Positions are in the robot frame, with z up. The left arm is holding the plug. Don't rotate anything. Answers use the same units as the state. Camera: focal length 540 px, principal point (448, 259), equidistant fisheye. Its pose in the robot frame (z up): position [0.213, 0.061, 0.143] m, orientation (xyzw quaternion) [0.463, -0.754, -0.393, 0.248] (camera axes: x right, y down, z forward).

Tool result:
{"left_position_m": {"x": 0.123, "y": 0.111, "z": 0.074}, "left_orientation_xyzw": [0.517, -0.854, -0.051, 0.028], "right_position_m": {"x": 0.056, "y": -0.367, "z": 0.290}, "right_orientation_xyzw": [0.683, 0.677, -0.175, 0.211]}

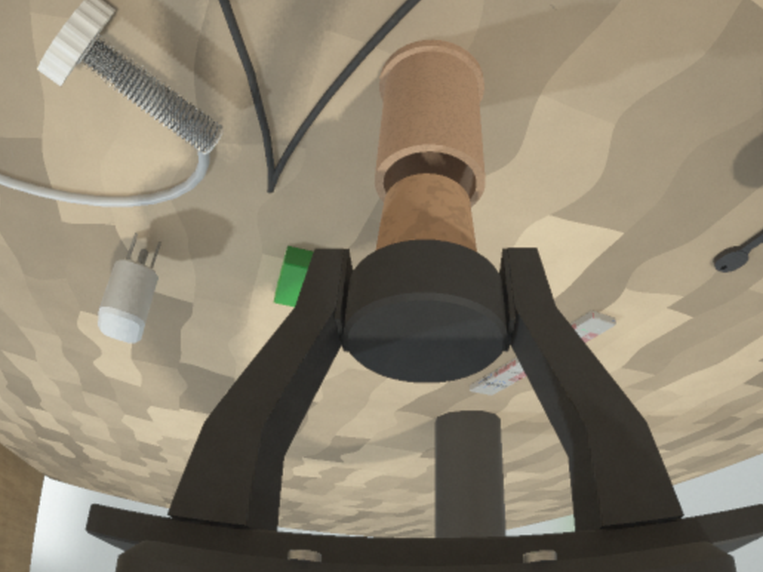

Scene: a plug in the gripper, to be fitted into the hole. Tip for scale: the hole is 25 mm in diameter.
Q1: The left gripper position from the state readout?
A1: {"x": 0.123, "y": 0.111, "z": 0.074}
